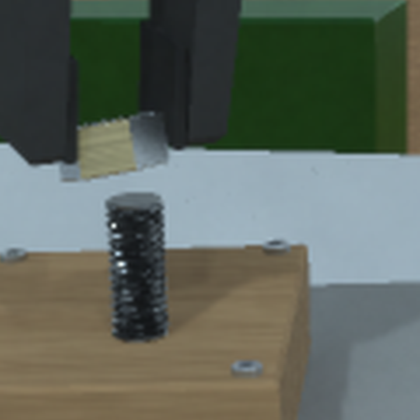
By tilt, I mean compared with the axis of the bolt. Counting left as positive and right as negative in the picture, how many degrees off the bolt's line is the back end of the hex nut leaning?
7°
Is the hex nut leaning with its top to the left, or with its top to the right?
Top to the left
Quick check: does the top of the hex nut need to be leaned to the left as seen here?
No.
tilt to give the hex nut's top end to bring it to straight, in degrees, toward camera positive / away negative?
+11°
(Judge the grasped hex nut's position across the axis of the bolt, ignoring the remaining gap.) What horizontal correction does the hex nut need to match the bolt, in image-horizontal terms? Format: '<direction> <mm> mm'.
right 2.8 mm
